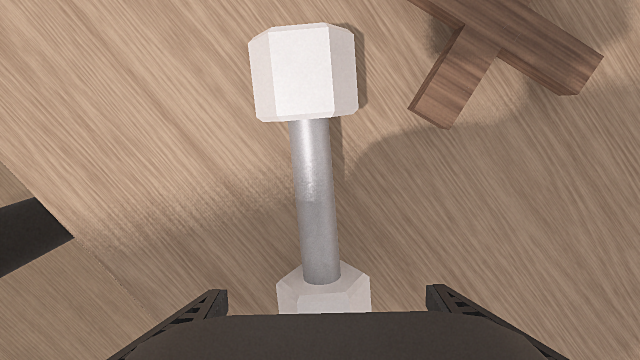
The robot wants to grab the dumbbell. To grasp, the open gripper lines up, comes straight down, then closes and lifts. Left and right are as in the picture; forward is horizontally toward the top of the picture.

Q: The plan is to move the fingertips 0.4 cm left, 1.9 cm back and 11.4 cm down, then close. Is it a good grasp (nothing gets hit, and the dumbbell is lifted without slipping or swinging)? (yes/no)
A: no

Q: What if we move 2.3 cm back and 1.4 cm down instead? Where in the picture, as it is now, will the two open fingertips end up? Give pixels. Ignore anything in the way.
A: (240, 335) and (411, 331)

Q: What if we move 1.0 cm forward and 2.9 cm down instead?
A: (243, 240) and (406, 236)

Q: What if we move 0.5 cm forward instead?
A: (227, 284) and (426, 280)
